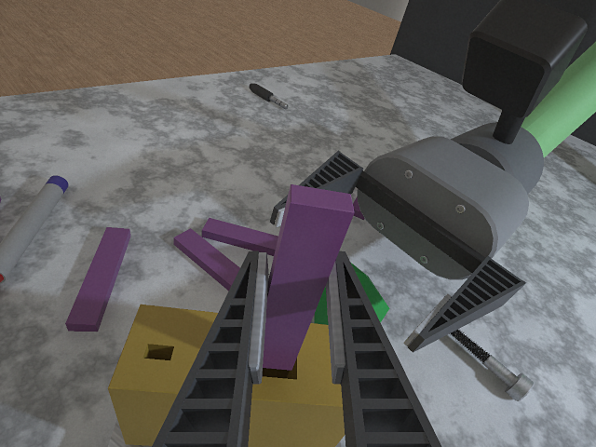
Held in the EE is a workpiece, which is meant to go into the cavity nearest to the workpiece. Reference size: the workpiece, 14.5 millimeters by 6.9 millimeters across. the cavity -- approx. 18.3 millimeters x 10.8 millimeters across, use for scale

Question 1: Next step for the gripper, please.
It's lined up and straight, so guide it straight in.

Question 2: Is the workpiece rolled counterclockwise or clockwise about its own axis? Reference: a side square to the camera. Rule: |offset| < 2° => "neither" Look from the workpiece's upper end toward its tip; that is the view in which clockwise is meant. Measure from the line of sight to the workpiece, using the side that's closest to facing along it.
counterclockwise

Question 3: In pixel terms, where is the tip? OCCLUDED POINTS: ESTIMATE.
(271, 359)

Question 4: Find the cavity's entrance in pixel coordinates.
(272, 362)

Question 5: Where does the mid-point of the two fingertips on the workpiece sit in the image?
(296, 262)

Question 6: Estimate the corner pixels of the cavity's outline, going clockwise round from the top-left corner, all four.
(248, 346), (296, 351), (297, 379), (245, 375)

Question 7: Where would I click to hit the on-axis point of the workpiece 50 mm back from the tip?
(300, 267)

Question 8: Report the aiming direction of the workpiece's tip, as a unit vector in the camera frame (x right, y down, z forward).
[-0.20, 0.73, 0.65]

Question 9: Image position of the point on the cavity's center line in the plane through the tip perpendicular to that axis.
(273, 359)

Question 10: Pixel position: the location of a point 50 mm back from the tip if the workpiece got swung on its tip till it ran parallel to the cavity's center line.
(300, 267)

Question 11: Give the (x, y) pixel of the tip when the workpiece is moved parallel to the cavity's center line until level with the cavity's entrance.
(270, 362)
